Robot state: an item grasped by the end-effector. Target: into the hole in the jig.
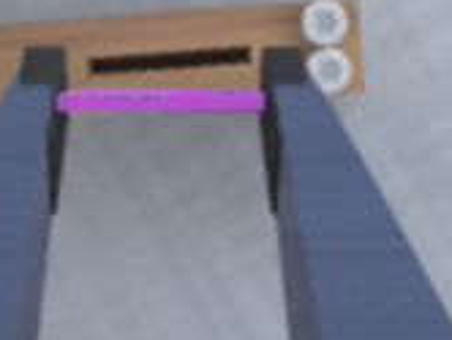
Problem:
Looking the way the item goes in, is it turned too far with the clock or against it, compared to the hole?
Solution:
With it
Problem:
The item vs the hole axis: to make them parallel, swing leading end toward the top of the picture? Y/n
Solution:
No
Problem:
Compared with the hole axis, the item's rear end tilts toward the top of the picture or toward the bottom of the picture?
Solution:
Down
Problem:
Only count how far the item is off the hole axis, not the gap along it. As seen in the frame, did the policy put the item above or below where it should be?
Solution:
Below
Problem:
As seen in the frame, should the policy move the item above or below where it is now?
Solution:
Above
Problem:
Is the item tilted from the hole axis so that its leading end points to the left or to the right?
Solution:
Right
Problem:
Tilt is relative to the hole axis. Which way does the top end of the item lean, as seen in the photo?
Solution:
Left
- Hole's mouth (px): (169, 60)
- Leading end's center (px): (170, 96)
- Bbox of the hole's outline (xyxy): [87, 45, 251, 75]
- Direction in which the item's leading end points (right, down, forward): [0.04, -0.02, 1.00]
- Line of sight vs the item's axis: 2°
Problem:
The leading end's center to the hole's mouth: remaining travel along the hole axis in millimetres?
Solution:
Can't tell exactly when looking along the axis: roughly 0 to 14 mm. A side view would help.
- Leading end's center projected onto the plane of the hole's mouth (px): (169, 97)
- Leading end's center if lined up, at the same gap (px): (169, 57)
